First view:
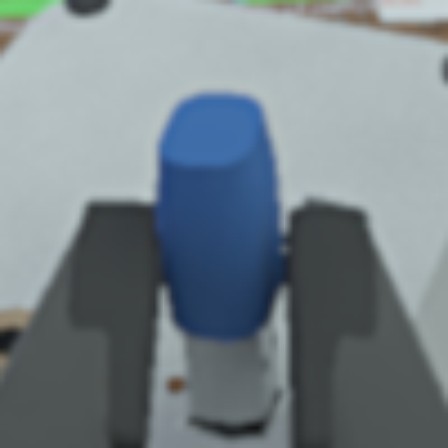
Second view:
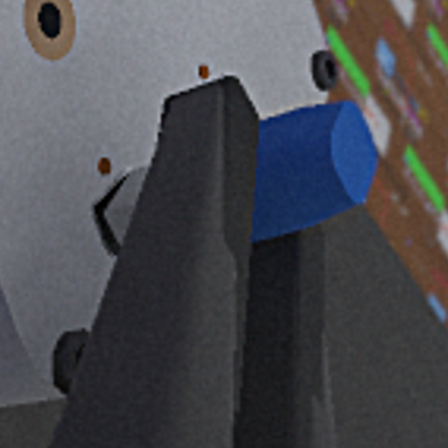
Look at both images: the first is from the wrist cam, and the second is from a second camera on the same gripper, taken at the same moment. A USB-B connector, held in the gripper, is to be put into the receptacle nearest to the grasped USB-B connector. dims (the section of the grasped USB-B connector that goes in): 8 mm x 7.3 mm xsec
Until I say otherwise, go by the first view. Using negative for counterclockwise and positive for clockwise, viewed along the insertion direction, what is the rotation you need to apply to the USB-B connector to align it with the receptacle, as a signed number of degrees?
+8°
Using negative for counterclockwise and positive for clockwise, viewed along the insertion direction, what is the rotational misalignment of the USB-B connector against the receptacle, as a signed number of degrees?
-8°
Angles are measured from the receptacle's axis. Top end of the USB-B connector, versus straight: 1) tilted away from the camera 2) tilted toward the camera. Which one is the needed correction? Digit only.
2
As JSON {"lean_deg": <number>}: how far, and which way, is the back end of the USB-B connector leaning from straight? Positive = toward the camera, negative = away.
{"lean_deg": -4}
